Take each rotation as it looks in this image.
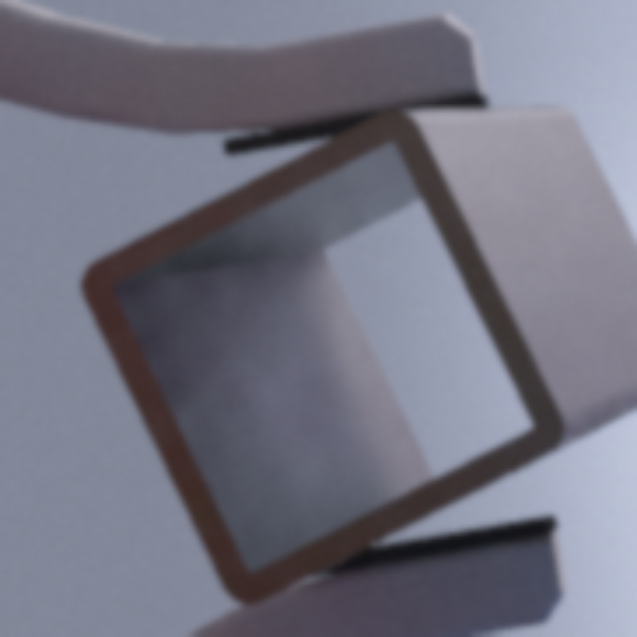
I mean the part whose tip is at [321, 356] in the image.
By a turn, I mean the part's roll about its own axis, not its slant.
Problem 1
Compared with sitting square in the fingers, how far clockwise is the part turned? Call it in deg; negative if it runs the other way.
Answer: -17.0
